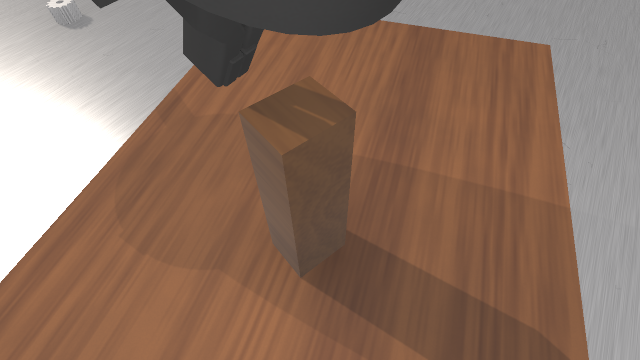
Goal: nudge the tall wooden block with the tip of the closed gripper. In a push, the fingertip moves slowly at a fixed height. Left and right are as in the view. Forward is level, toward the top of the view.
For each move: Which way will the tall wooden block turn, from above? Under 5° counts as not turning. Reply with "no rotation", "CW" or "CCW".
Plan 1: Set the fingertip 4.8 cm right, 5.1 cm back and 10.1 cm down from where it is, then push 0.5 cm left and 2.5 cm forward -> CCW
